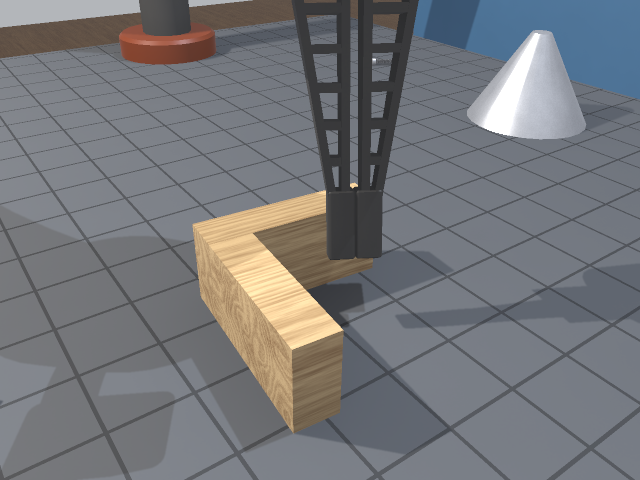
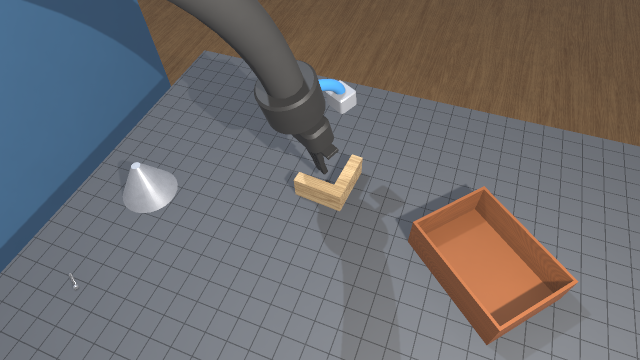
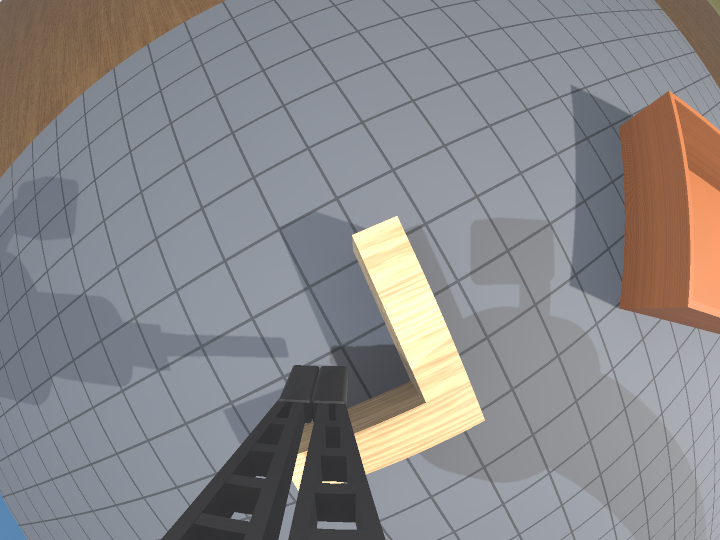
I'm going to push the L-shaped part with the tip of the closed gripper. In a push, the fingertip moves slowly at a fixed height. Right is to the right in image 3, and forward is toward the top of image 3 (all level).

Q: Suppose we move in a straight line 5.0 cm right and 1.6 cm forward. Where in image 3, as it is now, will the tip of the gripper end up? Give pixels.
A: [456, 330]

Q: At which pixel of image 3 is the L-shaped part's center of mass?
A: [392, 375]

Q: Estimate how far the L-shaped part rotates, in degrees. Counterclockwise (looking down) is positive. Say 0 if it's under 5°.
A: -21

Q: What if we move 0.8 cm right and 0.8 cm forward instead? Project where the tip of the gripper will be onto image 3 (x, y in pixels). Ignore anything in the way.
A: [341, 354]

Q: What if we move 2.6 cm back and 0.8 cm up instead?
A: [319, 449]

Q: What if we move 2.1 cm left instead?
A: [265, 373]

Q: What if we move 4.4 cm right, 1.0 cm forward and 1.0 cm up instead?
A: [447, 349]
